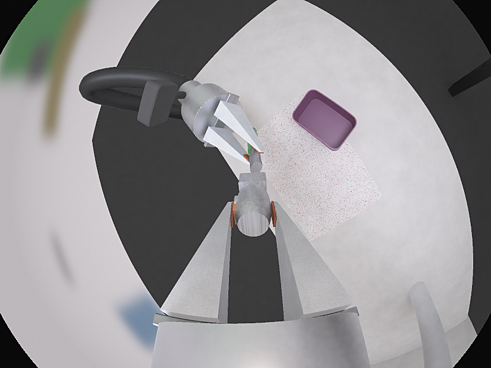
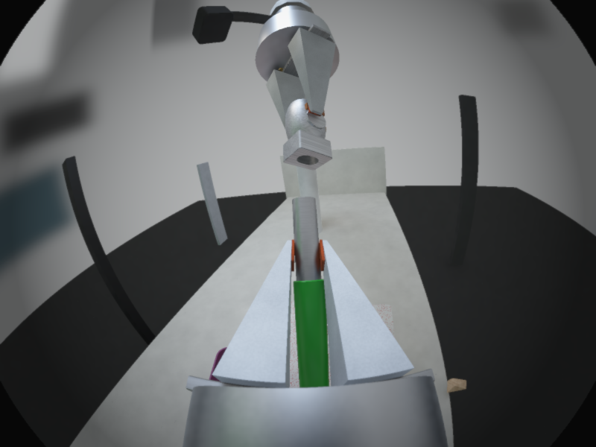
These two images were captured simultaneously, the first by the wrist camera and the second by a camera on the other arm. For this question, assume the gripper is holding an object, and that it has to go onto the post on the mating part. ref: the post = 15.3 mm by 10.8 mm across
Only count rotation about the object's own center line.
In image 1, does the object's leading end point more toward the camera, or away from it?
away
